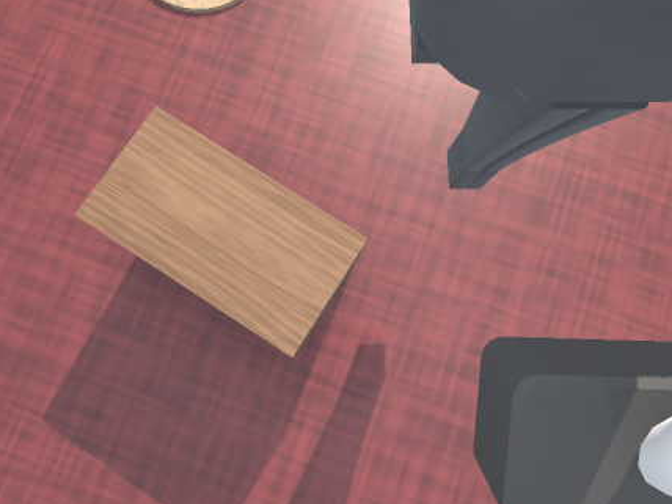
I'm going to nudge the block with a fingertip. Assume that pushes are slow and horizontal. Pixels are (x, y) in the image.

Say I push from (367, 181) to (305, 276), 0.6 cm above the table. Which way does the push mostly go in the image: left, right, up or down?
down

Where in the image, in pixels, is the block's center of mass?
(235, 244)

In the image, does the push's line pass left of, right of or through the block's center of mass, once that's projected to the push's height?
Right of it

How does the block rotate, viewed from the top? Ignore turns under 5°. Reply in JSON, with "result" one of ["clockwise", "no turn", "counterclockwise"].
{"result": "clockwise"}
